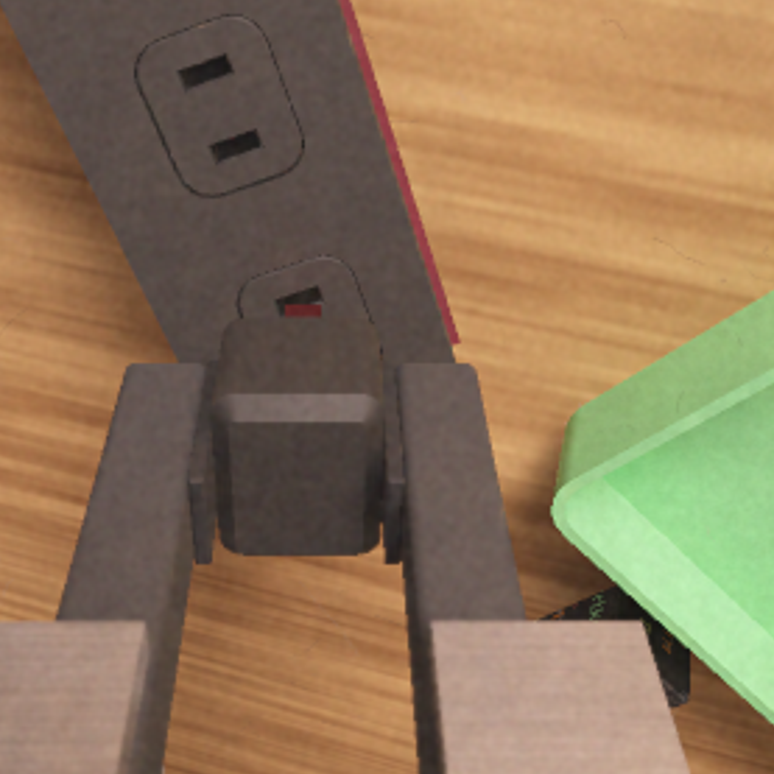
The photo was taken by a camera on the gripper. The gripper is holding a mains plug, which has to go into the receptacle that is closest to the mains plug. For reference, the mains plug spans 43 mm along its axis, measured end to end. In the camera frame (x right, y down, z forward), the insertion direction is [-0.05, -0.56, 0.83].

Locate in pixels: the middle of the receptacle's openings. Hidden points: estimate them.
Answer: [311, 331]
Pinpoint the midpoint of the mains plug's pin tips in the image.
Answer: [304, 338]
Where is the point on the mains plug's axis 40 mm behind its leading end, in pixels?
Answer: [298, 476]
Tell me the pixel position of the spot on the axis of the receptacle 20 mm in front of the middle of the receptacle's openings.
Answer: [315, 390]
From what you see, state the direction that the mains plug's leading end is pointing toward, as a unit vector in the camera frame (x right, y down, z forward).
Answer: [0.00, -0.58, 0.82]
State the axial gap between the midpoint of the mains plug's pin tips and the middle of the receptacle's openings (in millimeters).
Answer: 2.0 mm
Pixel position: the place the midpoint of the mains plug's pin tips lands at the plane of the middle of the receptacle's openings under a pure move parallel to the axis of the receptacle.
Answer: [303, 333]
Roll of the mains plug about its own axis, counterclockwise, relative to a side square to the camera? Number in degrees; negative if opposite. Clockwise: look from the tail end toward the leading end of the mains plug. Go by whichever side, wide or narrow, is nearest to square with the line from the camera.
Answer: 3
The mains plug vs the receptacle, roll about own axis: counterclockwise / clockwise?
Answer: clockwise
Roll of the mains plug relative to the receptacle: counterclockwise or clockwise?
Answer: clockwise
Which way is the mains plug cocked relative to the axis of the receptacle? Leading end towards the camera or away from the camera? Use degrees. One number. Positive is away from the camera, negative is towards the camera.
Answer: -1
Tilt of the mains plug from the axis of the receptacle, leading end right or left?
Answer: right
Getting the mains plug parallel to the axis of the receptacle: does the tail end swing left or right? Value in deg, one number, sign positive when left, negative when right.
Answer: -3
